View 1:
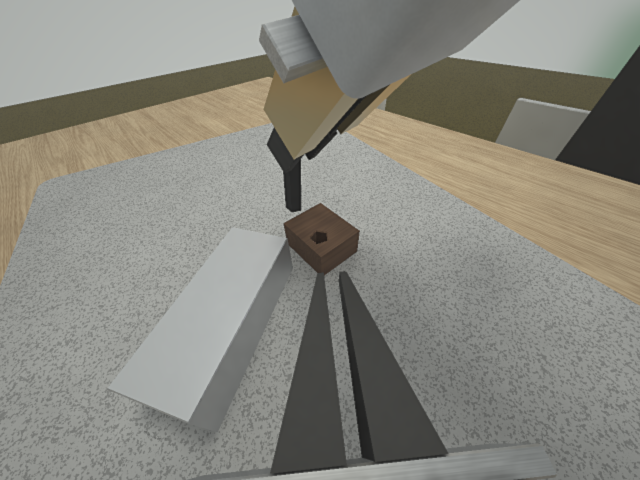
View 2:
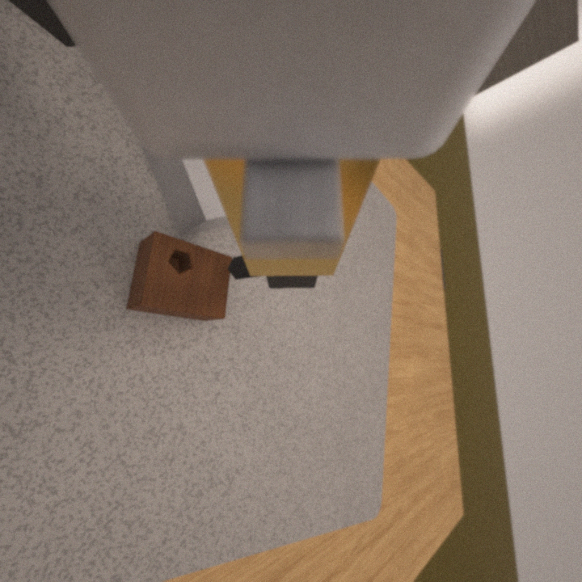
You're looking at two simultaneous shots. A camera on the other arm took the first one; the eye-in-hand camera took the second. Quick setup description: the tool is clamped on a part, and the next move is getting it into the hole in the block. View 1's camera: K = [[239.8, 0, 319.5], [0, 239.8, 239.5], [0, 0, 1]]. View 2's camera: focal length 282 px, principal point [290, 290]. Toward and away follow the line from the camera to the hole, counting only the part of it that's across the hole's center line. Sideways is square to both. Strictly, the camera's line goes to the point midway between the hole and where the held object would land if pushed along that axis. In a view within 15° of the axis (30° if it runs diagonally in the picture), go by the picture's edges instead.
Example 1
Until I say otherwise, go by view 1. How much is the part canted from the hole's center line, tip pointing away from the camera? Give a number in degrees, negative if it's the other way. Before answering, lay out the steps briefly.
If it were straight, the part would be seen about 51° from end-on
It's seen about 53° from end-on
Its rear end leans 53 - 51 = 2° away from the camera, so its tip points towards the camera
=> -2
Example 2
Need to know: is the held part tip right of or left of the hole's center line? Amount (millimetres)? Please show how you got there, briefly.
Tip at [294, 208], hole at [319, 236]
Gap along the axis ≈ 12.8 mm
Pushed straight in, it lands at [296, 218]
Its miss has a component of 21.5 px left
Scale that way ≈ 1.14 px/mm
Offset = 21.5 / 1.14 = 18.9 mm
=> left, 18.9 mm
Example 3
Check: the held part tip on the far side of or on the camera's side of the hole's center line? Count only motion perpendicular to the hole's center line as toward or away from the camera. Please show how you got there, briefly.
View 1: tip at [294, 208], hole at [319, 236]
View 2: tip at [236, 268], hole at [181, 261]
Let g be the gap along the axis, d the offset away from view 1's camera, and s the offset to the right in view 1
s ≈ -18.9 mm
In view 1 it looks 26.2 mm out along the axis: 0.69 g + 0.72 d + 0.05 s = 26.2
In view 2 it looks 19.3 mm across the axis (down is positive): 0.96 d + 0.27 s = 19.3
Solving: g = 12.8 mm, d = 25.4 mm
=> far side
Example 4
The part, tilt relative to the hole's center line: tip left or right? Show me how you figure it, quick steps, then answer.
Tip at [294, 208]
30 mm back along its center line: [293, 177]
If it were straight, that would be at [290, 178]
The difference has a component of 2.9 px right
At about 1.27 px/mm, that's 2.9 / 1.27 = 2.3 mm
Its rear end leans asin(2.3 / 30) = 4° that way, so its tip points left
=> left
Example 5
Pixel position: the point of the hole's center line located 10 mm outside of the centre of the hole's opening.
[318, 228]
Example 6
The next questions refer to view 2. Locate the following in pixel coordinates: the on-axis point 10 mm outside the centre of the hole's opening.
[188, 257]
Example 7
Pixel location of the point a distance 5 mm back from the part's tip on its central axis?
[241, 267]
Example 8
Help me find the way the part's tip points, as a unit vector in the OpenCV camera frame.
[-0.69, 0.05, 0.72]
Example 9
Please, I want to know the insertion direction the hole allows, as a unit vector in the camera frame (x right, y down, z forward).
[-0.70, 0.13, 0.70]
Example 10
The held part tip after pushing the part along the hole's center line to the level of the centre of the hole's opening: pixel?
[226, 271]
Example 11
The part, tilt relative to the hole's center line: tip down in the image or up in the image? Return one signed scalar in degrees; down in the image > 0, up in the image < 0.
-4
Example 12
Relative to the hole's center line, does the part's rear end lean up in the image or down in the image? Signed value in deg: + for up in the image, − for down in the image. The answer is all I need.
-4
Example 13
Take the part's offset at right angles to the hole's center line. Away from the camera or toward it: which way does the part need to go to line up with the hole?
toward
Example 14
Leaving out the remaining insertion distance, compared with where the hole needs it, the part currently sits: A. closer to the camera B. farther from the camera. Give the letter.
B
